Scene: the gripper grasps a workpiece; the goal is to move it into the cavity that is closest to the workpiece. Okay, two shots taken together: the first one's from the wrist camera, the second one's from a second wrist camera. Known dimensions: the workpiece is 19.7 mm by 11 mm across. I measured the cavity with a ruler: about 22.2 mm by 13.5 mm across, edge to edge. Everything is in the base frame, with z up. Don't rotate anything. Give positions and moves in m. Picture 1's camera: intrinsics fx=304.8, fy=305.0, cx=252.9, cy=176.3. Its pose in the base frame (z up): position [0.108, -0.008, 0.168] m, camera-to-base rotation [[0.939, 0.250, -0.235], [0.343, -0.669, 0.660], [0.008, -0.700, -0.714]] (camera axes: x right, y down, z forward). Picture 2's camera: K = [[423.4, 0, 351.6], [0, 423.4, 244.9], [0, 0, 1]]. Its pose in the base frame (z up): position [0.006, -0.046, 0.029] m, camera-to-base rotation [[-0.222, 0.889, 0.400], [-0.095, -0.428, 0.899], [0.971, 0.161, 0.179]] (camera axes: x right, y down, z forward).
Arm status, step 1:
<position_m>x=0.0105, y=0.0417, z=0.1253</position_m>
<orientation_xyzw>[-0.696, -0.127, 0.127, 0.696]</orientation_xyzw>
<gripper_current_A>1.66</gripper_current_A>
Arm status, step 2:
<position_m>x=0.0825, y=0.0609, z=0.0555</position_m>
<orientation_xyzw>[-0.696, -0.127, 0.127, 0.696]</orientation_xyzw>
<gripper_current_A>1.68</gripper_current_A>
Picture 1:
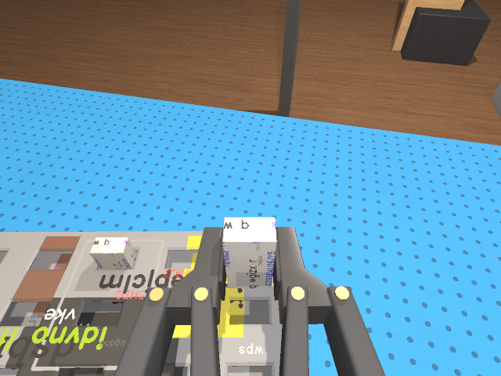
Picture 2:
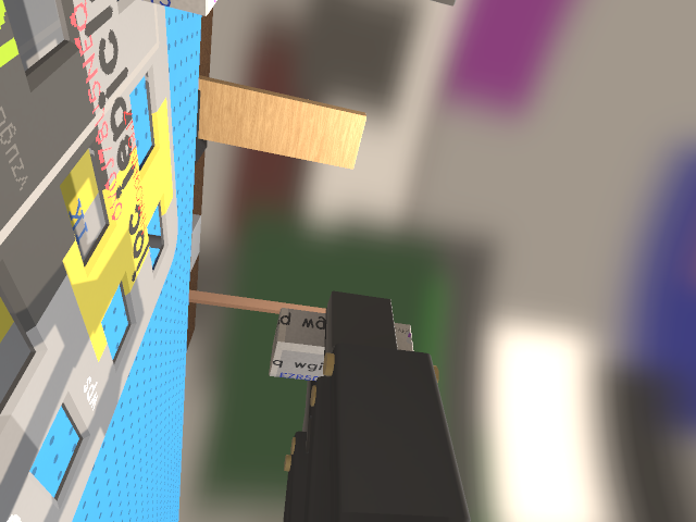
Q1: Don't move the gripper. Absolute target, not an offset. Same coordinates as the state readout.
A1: x=0.0825, y=0.0609, z=0.0555
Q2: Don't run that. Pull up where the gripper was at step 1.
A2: x=0.0105, y=0.0417, z=0.1253
